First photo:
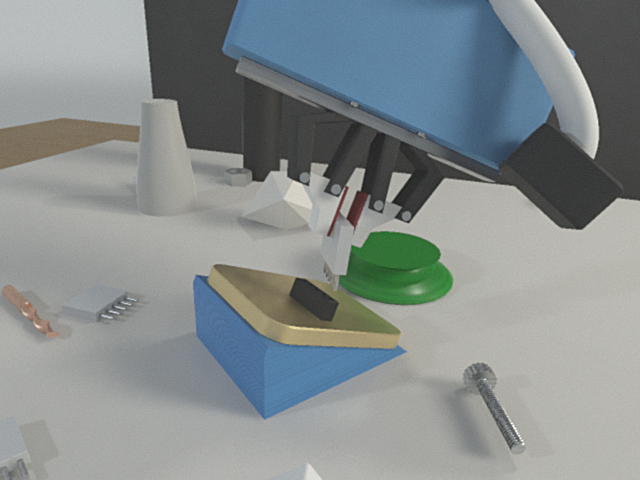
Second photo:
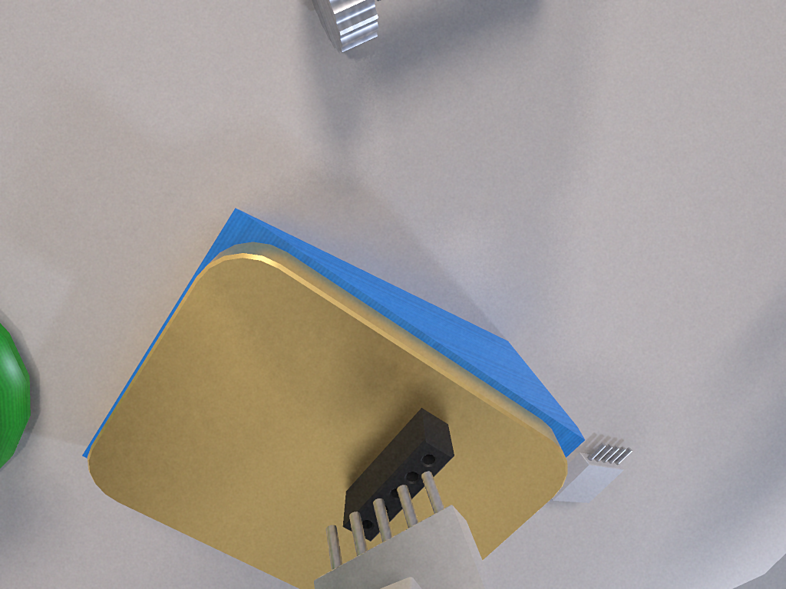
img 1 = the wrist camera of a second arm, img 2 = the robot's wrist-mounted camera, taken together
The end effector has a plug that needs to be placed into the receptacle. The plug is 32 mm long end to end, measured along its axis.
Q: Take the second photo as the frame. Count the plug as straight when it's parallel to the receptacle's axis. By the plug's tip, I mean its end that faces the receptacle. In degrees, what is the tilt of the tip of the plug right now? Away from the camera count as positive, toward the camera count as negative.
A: -10°
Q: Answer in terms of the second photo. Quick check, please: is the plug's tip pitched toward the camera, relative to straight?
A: Yes
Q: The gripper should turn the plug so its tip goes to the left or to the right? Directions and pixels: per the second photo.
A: So the tip goes to the right.
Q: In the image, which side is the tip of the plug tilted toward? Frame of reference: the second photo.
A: Left
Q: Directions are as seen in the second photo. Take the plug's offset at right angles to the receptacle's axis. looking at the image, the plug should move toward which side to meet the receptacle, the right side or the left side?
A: the right side
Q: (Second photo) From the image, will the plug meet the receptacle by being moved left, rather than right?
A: No
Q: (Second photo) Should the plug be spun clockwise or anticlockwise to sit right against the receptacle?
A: anticlockwise
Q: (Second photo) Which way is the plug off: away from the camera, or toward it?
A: toward
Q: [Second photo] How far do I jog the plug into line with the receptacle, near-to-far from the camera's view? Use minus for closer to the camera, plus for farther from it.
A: +4 mm
